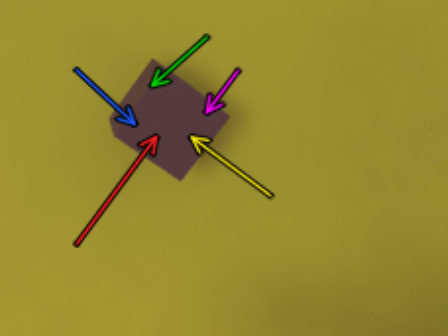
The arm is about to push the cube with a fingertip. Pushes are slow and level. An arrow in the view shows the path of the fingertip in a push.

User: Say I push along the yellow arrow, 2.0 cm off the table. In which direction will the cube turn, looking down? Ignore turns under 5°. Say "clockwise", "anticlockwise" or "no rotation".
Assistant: no rotation
